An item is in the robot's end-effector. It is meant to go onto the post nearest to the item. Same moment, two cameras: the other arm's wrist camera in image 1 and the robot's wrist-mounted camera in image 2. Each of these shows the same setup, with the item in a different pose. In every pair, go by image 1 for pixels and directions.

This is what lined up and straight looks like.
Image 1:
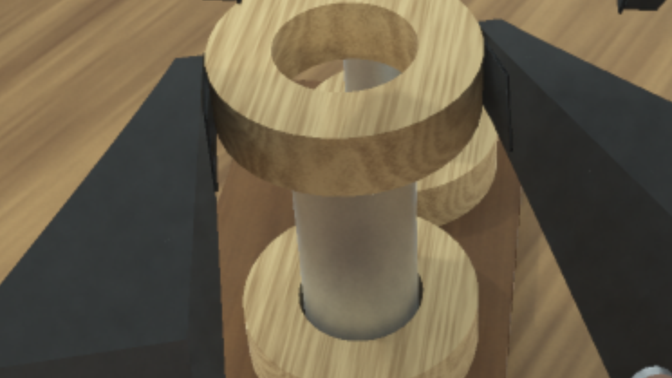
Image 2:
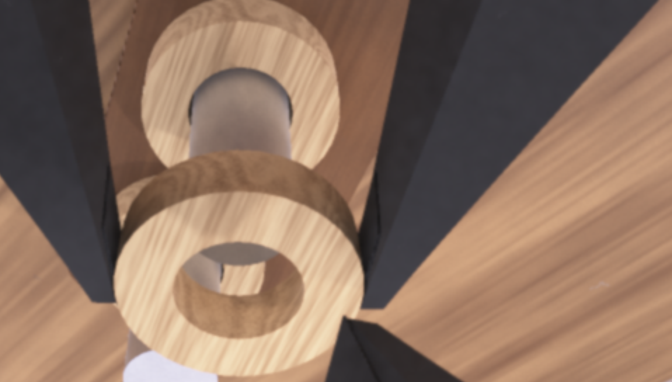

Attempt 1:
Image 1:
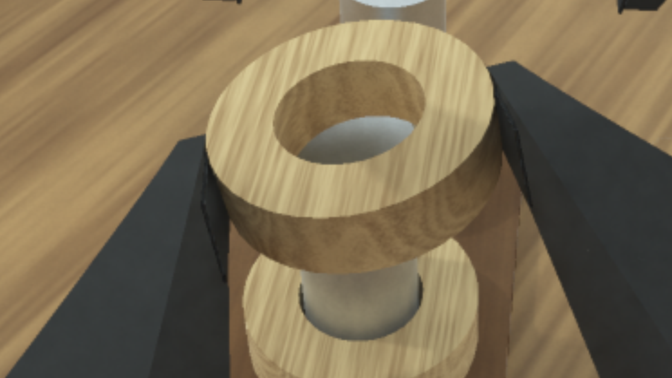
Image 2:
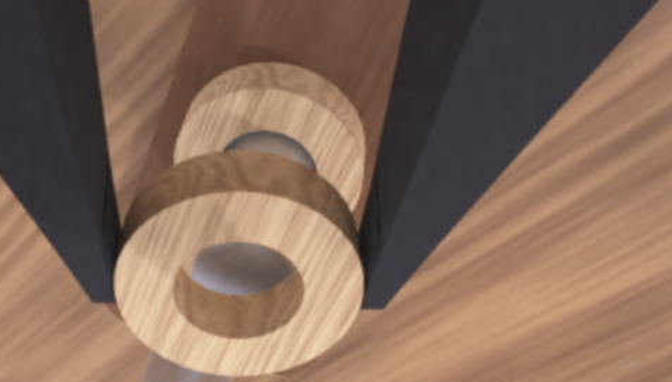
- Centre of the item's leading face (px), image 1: (363, 166)
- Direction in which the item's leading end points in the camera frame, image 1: [0.16, 0.77, 0.61]
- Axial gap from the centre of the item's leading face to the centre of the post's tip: 6 mm

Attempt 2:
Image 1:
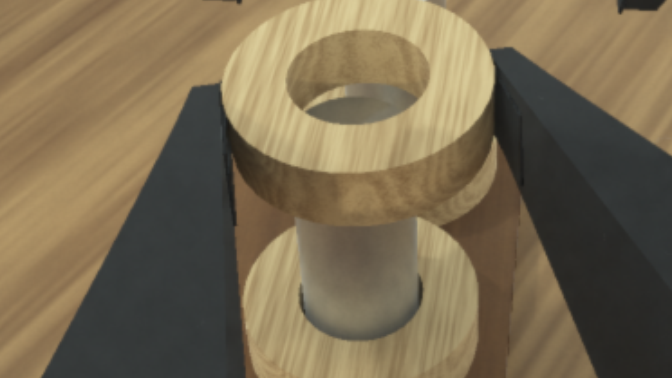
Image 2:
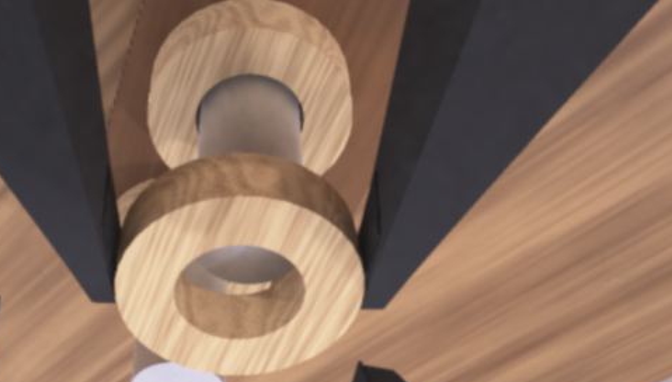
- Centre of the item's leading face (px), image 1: (363, 128)
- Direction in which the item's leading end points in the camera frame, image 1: [0.04, 0.77, 0.64]
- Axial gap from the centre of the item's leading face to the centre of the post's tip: 2 mm
